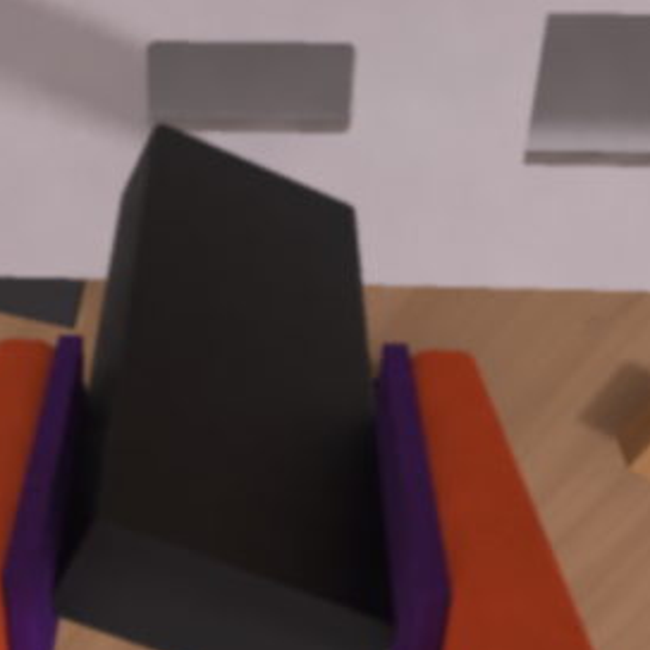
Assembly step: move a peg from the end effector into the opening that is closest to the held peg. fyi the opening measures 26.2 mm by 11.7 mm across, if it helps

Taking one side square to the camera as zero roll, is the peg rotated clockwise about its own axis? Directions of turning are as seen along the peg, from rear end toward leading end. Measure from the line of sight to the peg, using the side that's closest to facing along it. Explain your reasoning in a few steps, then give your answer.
Across its leading end, its midline runs from (136, 161) to (336, 247)
Square to the camera, that would run from (128, 202) to (349, 207)
So it's rolled about 24° clockwise
=> Yes
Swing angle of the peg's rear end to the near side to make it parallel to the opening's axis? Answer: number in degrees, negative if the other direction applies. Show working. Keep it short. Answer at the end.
If it were straight, the peg would be seen about 24° from end-on
It's seen about 28° from end-on
Its rear end leans 28 - 24 = 4° to the far side, so its leading end points to the near side
=> 4
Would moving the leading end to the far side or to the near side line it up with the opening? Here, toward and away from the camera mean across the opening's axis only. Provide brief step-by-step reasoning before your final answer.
Leading end at (238, 205), opening at (249, 88)
Gap along the axis ≈ 19.9 mm
Pushed straight in, it lands at (240, 140)
Its miss has a component of 52.1 px to the far side
Scale that way ≈ 7.56 px/mm
Offset = 52.1 / 7.56 = 6.9 mm
=> Near side
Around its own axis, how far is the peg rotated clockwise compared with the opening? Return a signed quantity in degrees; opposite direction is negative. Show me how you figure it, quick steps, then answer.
Across its leading end, its midline runs from (136, 161) to (336, 247)
Matched to the opening, that would run from (128, 202) to (349, 207)
So it's rolled about 24° clockwise
=> 24
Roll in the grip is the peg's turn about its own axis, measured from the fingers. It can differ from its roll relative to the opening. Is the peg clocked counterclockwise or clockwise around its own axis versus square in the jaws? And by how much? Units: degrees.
24° clockwise
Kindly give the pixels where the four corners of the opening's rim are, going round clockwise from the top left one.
(145, 40), (357, 42), (350, 133), (146, 130)
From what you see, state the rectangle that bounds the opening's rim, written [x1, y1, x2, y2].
[145, 40, 357, 133]
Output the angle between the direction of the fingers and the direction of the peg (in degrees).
4
